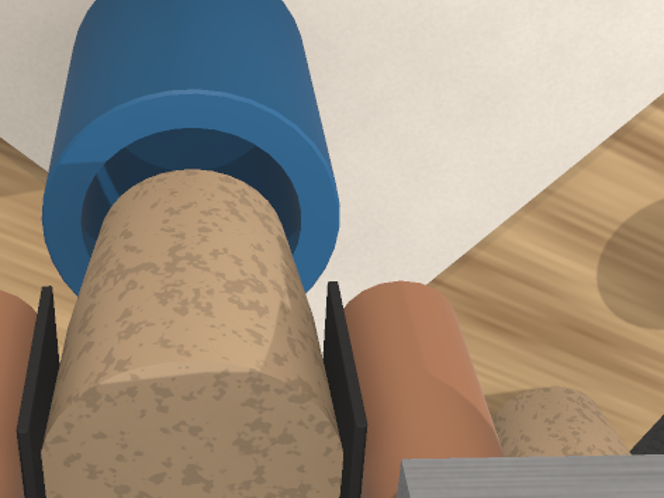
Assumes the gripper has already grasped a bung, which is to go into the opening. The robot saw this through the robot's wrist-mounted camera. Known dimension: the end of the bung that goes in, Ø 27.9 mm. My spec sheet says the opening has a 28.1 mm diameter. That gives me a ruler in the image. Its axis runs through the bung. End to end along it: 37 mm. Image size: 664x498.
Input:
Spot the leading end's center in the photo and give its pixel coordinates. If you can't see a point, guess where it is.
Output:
(191, 248)
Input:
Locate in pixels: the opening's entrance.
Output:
(191, 225)
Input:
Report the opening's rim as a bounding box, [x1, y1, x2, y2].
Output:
[81, 128, 300, 312]
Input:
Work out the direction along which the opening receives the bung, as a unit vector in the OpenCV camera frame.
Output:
[-0.02, -0.51, 0.86]
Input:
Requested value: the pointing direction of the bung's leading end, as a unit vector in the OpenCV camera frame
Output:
[-0.01, -0.53, 0.85]
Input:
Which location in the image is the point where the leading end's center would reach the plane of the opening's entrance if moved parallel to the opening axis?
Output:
(191, 233)
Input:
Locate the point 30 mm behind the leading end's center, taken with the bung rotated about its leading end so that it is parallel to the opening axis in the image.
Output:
(194, 414)
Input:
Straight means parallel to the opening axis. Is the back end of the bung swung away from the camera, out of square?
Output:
Yes
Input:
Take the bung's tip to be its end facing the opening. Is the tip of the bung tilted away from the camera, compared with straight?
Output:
No
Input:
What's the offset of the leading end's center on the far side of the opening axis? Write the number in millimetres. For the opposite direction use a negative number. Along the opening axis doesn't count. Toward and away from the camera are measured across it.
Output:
+1.2
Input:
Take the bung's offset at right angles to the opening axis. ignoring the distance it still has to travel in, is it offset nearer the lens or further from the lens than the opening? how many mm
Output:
further from the lens, 1.2 mm
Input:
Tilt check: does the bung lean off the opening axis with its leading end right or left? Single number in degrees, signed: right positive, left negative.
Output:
0
